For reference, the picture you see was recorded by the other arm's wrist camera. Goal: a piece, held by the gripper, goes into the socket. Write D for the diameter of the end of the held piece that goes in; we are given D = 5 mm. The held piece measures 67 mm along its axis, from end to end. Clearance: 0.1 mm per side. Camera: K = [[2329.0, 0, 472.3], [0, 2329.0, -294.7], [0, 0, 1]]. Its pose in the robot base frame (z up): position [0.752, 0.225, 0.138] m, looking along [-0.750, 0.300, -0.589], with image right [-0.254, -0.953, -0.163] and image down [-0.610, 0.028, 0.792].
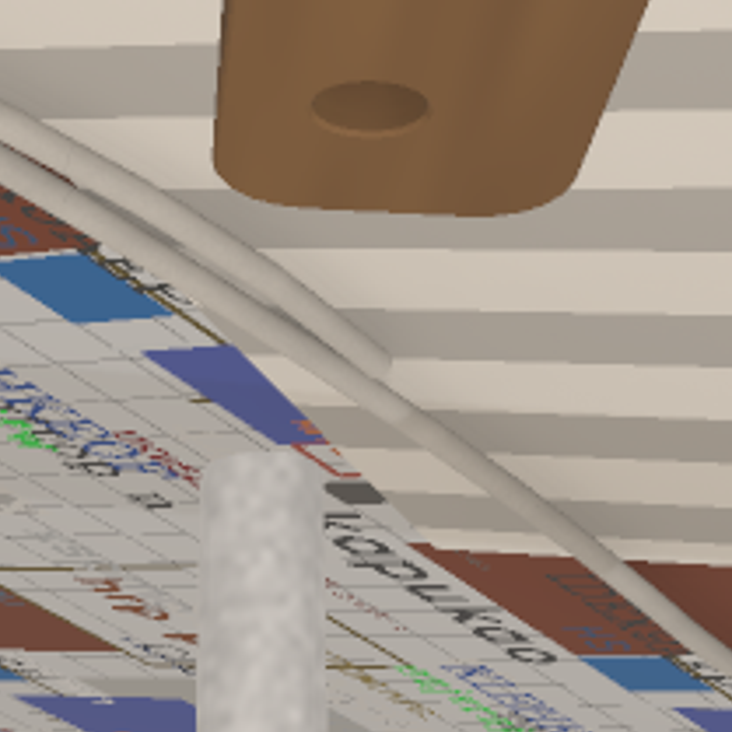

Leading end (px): (262, 471)
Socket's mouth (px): (369, 110)
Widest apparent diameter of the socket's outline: 115 px
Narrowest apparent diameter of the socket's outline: 52 px
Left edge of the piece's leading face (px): (200, 472)
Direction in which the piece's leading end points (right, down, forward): [-0.05, -0.81, 0.59]
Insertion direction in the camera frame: [-0.01, -0.81, 0.59]
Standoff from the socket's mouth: 17 mm
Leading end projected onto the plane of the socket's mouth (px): (280, 94)
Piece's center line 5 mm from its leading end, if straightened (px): (256, 597)
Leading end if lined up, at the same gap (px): (361, 483)
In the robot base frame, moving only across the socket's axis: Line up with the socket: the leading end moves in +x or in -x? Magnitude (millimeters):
3 mm -x
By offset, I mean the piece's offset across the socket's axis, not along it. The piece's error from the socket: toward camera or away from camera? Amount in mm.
Toward camera, 1 mm.
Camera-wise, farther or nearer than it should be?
Nearer
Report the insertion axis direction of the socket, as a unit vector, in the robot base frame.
[0.05, 0.16, -0.99]
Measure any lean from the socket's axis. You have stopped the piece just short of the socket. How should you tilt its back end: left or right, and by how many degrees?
Left, 2°
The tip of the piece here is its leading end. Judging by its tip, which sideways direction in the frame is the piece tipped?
Left
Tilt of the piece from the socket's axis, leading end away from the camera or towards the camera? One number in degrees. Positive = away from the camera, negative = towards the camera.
0
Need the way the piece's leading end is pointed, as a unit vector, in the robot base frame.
[0.06, 0.20, -0.98]
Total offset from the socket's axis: 4 mm
